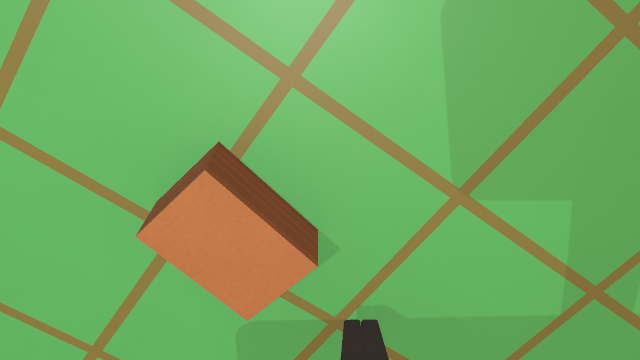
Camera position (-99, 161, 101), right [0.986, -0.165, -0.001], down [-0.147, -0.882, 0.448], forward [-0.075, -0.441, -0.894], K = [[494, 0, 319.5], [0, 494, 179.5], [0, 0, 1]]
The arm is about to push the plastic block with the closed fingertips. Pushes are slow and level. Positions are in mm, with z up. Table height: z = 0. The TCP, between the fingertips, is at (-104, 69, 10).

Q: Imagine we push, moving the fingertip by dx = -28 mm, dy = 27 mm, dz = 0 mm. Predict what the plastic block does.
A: It slides, and turns clockwise by about 25° (seen from above).

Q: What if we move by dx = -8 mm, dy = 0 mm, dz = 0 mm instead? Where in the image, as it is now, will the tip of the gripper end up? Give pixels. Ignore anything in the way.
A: (327, 347)
